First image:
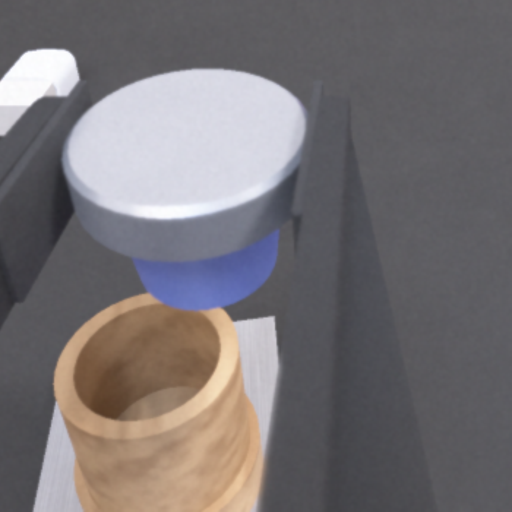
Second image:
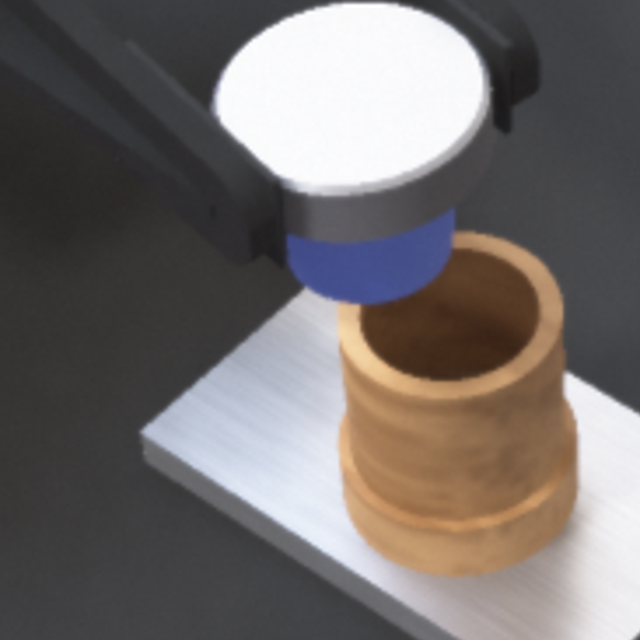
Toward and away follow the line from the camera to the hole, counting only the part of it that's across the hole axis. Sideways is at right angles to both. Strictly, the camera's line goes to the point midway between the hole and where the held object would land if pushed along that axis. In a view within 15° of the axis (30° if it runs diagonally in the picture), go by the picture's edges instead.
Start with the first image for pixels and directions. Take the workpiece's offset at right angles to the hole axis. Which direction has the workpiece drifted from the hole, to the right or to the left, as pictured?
It has drifted to the right.
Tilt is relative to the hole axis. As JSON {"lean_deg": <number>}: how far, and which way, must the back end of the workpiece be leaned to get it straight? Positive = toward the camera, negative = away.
{"lean_deg": -2.0}
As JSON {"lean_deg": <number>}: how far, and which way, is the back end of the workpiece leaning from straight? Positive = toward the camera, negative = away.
{"lean_deg": 2.0}
